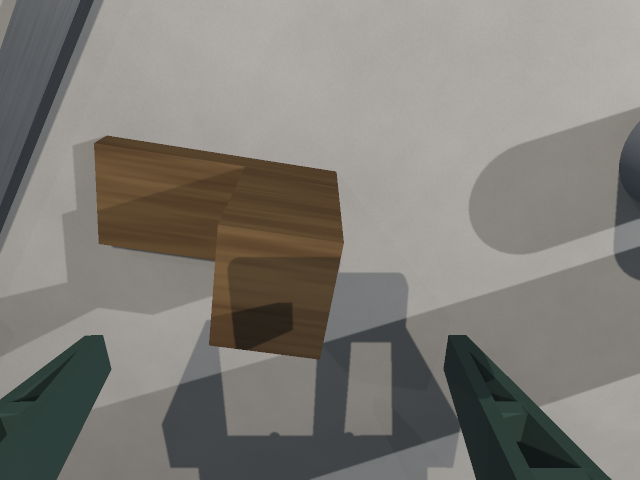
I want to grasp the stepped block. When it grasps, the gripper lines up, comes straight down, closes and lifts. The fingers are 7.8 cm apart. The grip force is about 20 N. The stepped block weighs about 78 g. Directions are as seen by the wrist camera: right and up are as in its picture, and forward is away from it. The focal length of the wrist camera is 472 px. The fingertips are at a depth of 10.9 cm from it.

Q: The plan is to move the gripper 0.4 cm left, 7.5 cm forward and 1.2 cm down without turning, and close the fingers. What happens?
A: The fingers miss it, and close on air.
